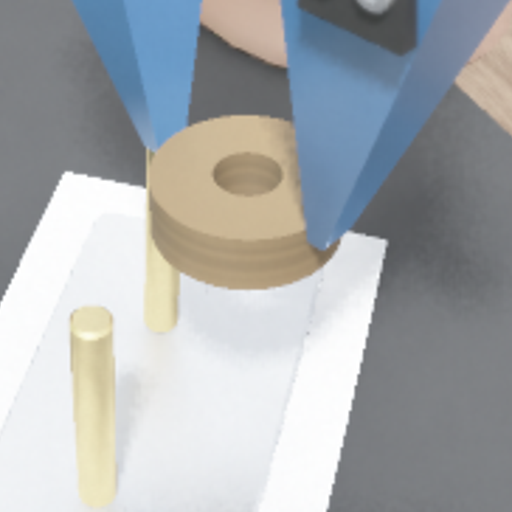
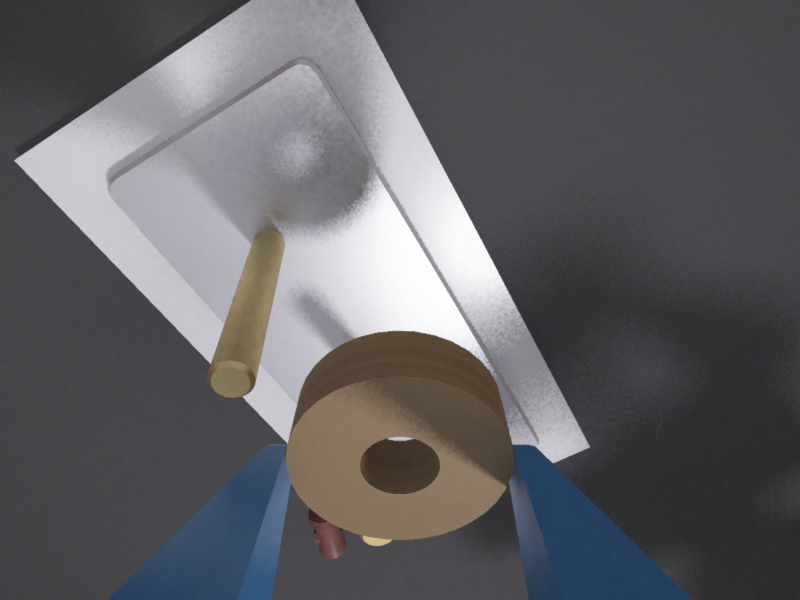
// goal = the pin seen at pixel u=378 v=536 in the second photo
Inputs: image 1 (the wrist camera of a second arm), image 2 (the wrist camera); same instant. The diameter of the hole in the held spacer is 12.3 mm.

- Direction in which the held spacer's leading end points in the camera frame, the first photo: [0.02, 0.69, 0.72]
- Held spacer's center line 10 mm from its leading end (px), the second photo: (399, 457)
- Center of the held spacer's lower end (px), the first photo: (246, 224)
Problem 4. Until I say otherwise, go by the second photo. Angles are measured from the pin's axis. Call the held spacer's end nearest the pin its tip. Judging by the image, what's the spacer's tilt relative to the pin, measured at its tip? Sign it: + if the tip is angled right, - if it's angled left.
5°
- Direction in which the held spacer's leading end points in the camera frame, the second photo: [0.00, -0.50, 0.87]
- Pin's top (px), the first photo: (91, 318)
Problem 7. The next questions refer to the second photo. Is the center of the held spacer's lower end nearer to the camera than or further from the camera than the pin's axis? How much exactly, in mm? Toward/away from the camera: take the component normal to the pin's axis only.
34.3 mm nearer
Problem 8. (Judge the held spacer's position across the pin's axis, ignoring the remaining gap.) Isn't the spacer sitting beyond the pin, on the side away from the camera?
No
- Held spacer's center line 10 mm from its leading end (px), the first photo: (247, 181)
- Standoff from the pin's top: 1.7 mm
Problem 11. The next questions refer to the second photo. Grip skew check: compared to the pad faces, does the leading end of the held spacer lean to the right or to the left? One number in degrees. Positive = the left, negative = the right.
0
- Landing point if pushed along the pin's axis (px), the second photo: (399, 407)
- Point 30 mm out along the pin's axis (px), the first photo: (87, 190)
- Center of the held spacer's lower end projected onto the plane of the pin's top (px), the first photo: (246, 231)
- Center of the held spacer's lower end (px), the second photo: (399, 414)
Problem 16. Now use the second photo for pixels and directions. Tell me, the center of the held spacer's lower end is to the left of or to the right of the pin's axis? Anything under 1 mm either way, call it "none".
Right
